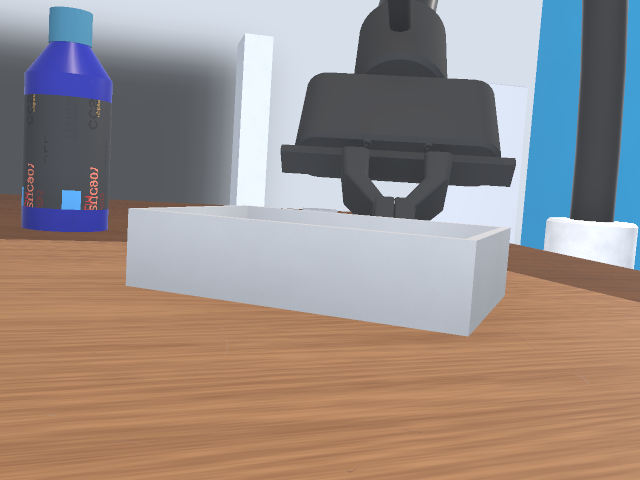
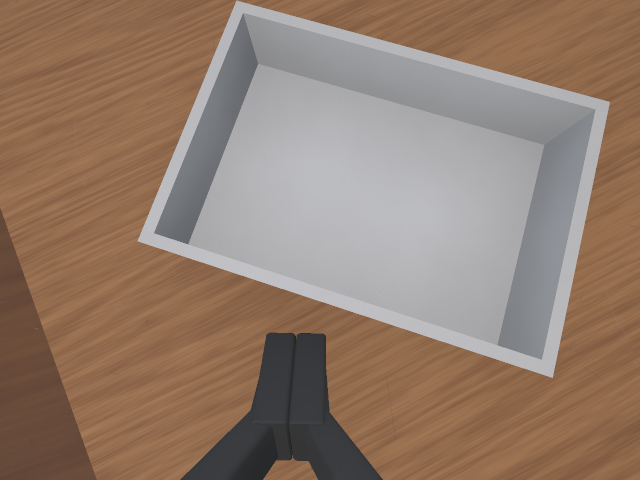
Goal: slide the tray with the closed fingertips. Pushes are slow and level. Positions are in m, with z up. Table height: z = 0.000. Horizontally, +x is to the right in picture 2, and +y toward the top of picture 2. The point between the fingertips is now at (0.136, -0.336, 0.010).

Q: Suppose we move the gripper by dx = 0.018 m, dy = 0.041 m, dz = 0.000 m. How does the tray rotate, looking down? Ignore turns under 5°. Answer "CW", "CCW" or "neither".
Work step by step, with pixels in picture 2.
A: The push goes from (297, 355) to (347, 239).
In picture 2, it goes mostly up.
The center of mass is at (370, 189).
The push's line passes through the center of mass.
Pushing up, through the center of mass, slides it with almost no turn.
Answer: neither

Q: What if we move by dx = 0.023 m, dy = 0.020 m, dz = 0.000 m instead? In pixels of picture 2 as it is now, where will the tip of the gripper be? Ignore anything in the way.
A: (361, 298)
